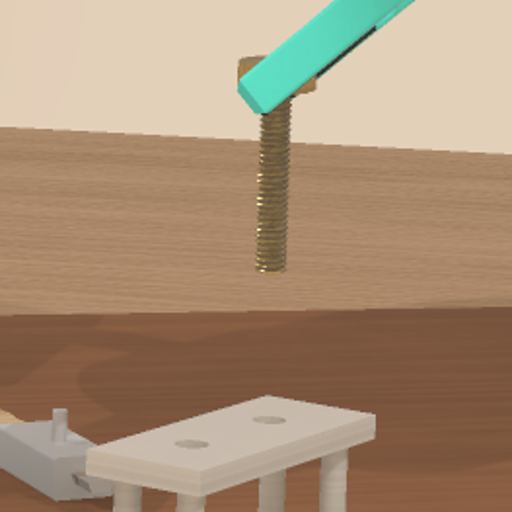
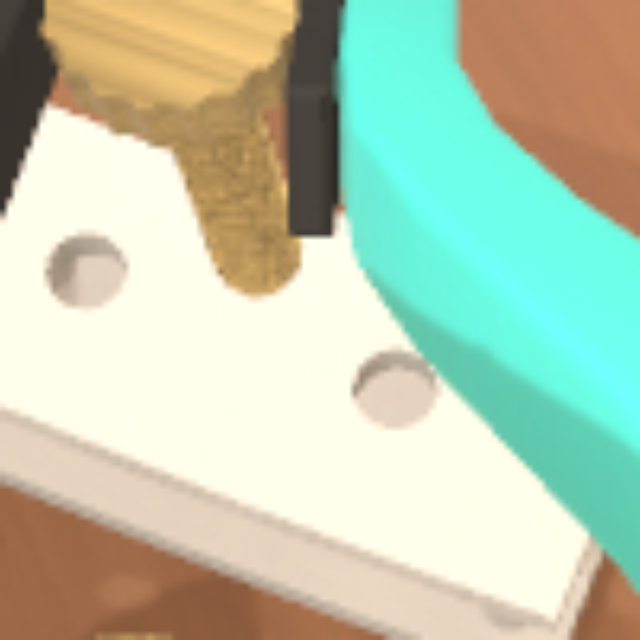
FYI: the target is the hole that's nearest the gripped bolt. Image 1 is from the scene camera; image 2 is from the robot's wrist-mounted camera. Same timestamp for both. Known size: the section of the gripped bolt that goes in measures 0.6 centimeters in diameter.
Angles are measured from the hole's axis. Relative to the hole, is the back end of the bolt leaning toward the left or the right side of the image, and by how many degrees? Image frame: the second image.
Toward the left side, 2 degrees
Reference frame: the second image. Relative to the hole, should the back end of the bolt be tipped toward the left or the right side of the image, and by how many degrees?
Toward the right side, 2 degrees
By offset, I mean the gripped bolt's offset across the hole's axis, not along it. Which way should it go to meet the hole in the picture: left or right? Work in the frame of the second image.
Right
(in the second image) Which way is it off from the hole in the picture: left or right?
Left
